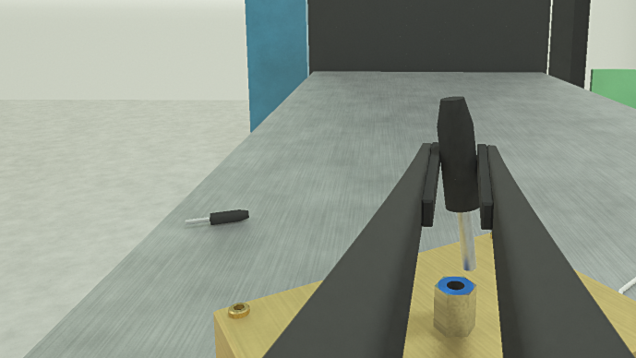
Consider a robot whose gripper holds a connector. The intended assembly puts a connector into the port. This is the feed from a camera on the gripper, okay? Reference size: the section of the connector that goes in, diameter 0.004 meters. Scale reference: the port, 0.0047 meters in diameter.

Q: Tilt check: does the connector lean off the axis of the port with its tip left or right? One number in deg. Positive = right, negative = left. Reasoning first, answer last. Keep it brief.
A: Tip at (469,269)
30 mm back along its center line: (458,161)
If it were straight, that would be at (473,161)
The difference has a component of 14.7 px left
At about 3.88 px/mm, that's 14.7 / 3.88 = 3.8 mm
Its top leans asin(3.8 / 30) = 7° that way, so its tip points right
So: 7

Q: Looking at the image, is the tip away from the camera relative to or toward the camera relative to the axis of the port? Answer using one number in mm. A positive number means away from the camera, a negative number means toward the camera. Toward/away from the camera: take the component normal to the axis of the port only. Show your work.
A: Tip at (469,269), port at (455,285)
Gap along the axis ≈ 1.5 mm
Pushed straight in, it lands at (469,274)
Its miss has a component of 11.9 px away from the camera
Scale that way ≈ 1.89 px/mm
Offset = 11.9 / 1.89 = 6.3 mm
So: 6.3
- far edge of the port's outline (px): (455,280)
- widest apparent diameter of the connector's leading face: 10 px
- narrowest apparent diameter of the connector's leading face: 5 px
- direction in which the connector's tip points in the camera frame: [0.11, 0.98, 0.16]
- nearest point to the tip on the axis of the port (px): (455,280)
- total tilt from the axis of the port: 7°
